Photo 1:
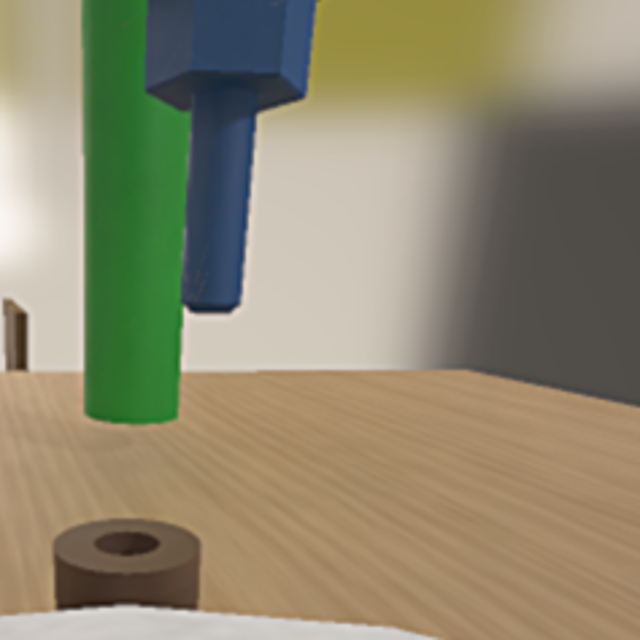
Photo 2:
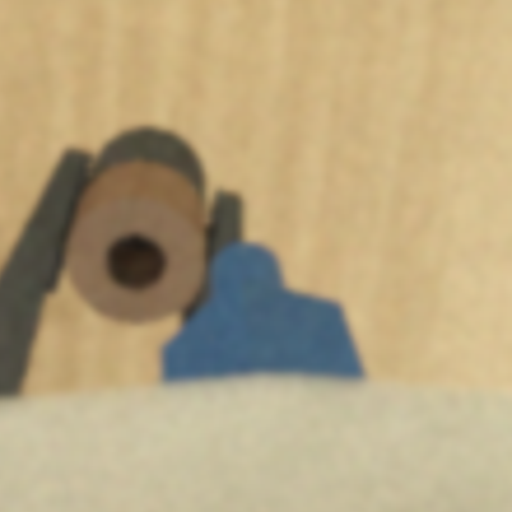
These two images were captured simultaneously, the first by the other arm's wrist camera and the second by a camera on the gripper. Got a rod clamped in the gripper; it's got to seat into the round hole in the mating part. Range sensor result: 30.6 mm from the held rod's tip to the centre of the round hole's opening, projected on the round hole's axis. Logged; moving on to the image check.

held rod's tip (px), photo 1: (209, 314)
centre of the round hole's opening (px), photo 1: (126, 543)
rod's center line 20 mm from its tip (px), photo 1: (220, 165)
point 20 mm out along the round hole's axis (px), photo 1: (126, 404)
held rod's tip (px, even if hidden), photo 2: (245, 270)
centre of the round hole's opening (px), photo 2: (135, 262)
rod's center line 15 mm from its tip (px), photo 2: (253, 317)
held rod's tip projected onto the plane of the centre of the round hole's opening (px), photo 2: (241, 191)
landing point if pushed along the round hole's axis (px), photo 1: (202, 507)
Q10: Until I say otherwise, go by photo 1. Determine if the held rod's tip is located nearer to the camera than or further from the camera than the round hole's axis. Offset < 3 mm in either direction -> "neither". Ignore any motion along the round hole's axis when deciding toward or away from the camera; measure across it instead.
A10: further
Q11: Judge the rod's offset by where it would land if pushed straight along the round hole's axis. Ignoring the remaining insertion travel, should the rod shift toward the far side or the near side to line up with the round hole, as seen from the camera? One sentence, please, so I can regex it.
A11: It should shift toward the near side.
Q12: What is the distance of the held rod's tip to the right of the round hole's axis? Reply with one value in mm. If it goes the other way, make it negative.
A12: 11
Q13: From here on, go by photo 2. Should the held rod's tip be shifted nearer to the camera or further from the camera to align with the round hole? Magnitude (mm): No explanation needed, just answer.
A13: 13 mm further
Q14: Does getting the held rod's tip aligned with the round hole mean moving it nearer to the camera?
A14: no
